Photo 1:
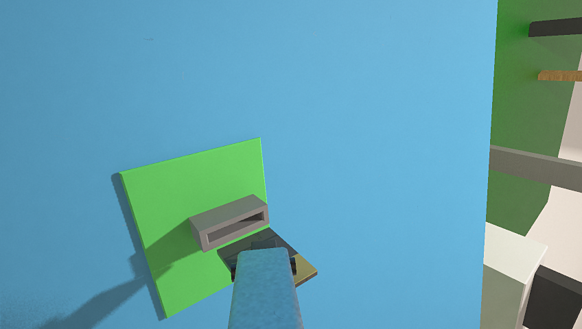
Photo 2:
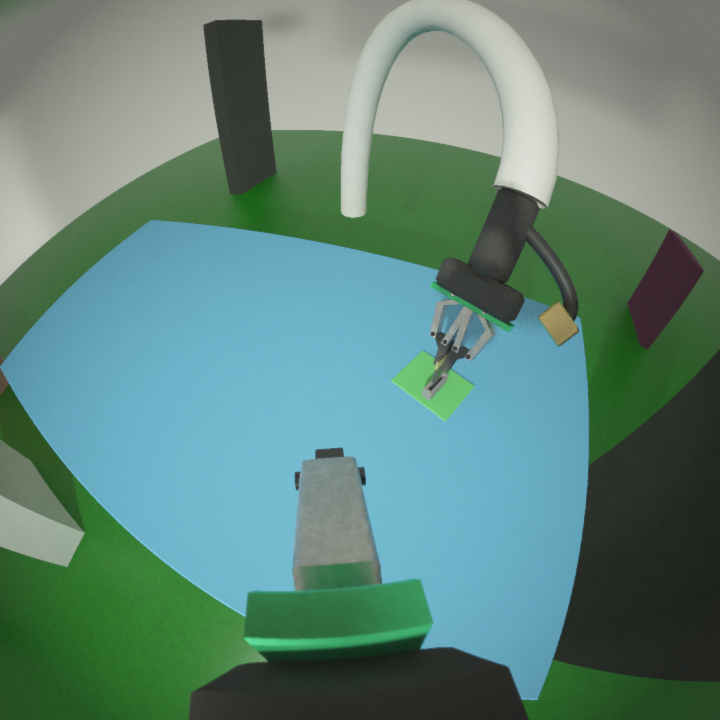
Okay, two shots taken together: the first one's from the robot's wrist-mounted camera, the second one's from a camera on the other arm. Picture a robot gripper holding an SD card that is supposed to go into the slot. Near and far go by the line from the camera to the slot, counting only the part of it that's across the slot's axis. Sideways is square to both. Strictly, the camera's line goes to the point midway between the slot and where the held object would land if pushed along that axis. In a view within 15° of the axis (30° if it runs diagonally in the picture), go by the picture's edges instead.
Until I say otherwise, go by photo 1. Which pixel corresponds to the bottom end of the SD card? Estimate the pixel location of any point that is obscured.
(244, 239)
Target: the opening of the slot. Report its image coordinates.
(237, 227)
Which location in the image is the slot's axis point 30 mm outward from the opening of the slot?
(273, 264)
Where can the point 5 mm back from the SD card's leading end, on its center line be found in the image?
(250, 246)
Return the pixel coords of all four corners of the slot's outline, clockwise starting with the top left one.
(207, 235), (262, 212), (263, 220), (209, 243)
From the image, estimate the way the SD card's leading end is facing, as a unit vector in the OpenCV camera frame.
[-0.59, -0.31, 0.75]
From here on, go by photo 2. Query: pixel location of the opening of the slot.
(436, 381)
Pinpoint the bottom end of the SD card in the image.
(439, 375)
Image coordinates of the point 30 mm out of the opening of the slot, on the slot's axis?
(442, 364)
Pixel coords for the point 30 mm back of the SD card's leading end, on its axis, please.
(444, 356)
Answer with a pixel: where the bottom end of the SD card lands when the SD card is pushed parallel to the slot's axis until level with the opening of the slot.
(437, 380)
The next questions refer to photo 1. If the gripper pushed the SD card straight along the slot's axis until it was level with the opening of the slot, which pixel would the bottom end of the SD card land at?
(234, 228)
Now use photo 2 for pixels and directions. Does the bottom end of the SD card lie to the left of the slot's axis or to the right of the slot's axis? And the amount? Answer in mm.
right, 0.5 mm
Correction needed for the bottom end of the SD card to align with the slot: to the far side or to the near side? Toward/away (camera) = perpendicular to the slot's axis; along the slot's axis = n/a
near side
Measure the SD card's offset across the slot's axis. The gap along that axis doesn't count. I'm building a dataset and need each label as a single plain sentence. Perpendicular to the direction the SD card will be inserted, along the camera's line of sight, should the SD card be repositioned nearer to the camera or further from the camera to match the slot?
It should be repositioned nearer to the camera.
